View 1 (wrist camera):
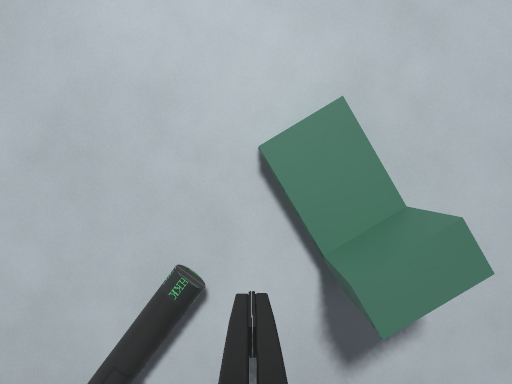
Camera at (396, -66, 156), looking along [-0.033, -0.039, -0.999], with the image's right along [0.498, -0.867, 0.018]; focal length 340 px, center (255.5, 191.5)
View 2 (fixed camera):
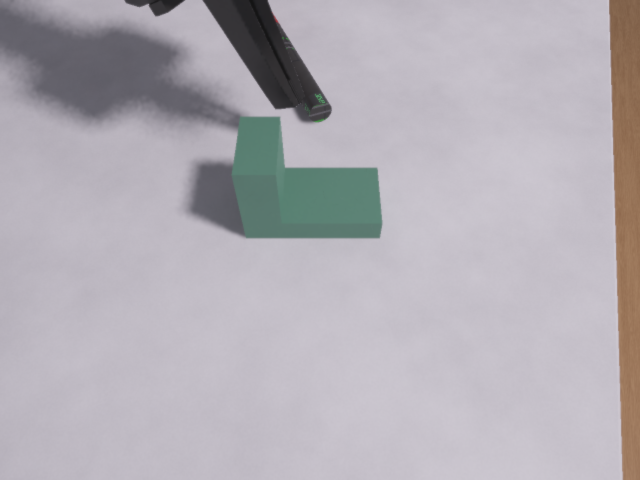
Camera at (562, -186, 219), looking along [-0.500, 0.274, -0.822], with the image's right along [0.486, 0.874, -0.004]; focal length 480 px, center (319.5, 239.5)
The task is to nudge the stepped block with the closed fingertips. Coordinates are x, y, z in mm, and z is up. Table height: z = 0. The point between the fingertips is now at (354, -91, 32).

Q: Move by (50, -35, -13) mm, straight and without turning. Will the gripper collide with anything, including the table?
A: Yes

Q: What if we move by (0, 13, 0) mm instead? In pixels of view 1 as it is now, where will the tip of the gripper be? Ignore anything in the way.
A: (220, 289)

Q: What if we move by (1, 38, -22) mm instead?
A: (177, 243)
